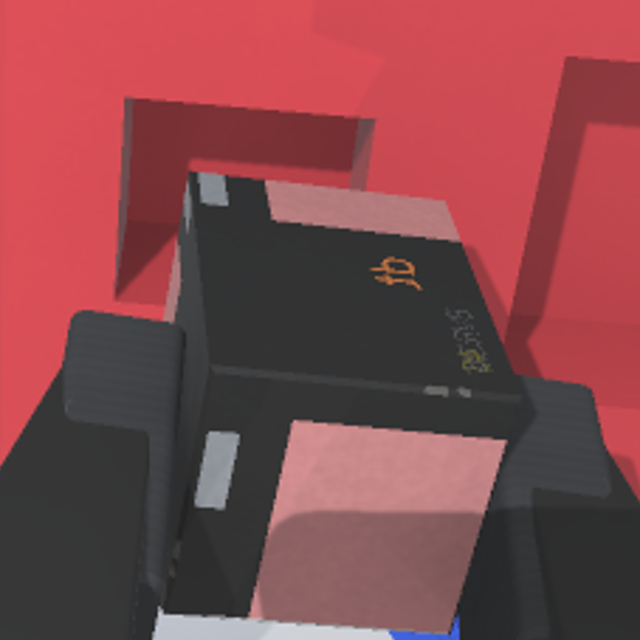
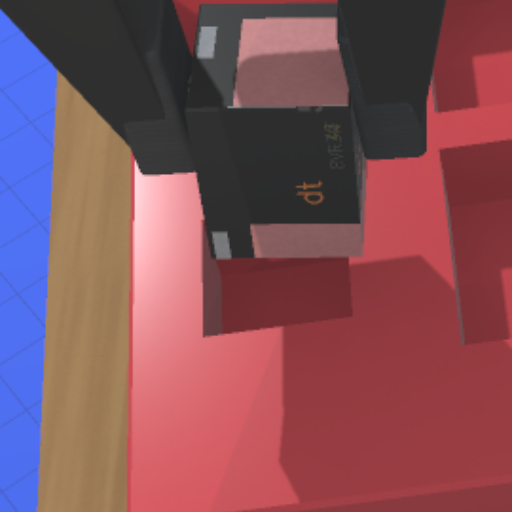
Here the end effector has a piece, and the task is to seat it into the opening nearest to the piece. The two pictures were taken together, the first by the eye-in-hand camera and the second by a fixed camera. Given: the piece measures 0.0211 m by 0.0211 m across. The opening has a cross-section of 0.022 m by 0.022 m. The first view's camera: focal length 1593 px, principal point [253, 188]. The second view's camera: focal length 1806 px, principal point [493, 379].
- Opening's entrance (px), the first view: [239, 213]
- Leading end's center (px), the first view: [294, 294]
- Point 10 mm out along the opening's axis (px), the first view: [236, 277]
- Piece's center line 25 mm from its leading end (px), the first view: [332, 482]
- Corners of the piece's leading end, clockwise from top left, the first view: [188, 168], [444, 198], [389, 409], [151, 386]
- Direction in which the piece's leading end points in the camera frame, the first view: [-0.08, -0.46, 0.88]
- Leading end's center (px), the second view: [291, 205]
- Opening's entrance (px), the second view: [275, 267]
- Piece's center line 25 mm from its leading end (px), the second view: [275, 72]
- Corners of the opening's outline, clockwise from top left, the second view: [201, 220], [344, 200], [352, 316], [203, 337]
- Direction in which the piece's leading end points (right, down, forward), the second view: [0.00, 0.63, 0.78]
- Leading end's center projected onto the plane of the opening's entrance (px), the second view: [307, 259]
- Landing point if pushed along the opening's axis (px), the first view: [293, 212]

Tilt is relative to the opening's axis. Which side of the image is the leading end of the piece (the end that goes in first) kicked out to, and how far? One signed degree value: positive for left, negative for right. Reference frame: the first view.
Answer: 6°

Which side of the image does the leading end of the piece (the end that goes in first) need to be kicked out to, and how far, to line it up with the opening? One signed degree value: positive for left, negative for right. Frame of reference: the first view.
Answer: -6°

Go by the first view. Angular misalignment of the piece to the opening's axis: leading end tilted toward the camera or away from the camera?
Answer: Away

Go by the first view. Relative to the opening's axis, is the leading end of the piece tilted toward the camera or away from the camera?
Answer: Away

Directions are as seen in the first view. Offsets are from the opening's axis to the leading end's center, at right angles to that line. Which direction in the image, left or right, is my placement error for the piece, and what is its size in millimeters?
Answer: Right, 4.9 mm

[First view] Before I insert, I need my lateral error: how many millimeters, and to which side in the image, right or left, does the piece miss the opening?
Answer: 4.9 mm, right

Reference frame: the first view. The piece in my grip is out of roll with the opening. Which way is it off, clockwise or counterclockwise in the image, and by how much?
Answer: Clockwise, by 5°.

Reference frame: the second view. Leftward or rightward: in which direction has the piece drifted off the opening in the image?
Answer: Rightward

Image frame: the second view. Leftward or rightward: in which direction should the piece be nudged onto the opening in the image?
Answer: Leftward
